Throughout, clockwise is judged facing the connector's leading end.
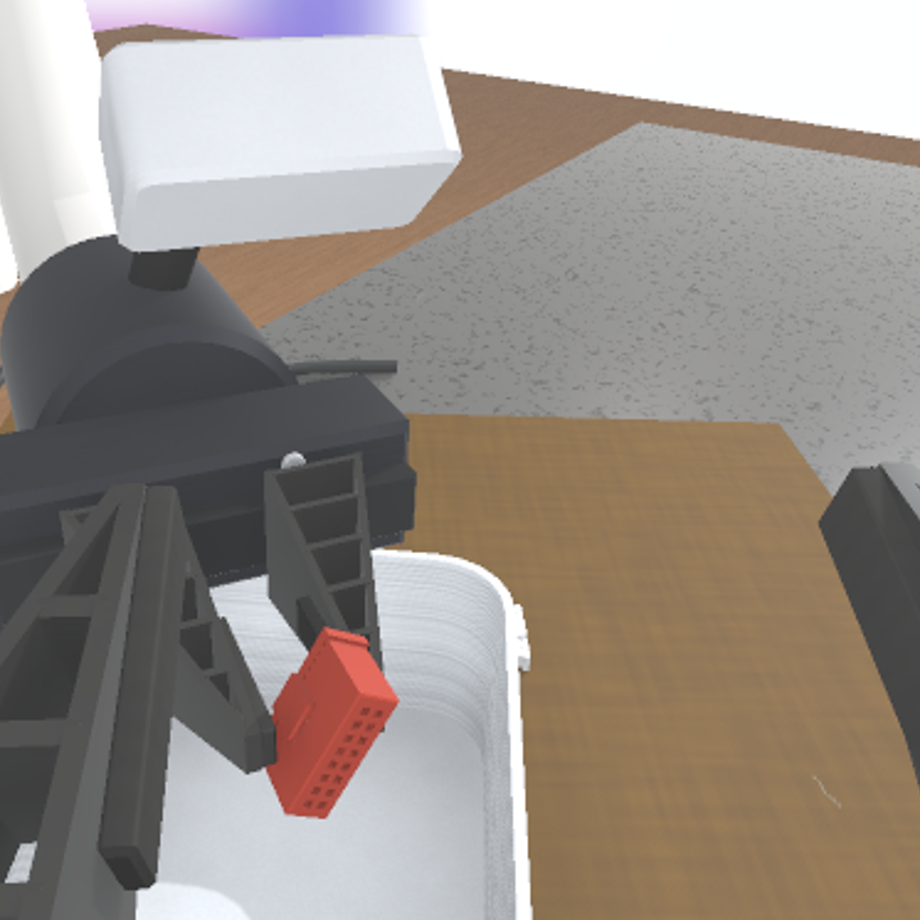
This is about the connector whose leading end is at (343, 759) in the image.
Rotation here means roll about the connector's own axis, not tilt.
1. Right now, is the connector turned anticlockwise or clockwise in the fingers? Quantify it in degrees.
Clockwise, 31°

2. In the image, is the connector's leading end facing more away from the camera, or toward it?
Toward
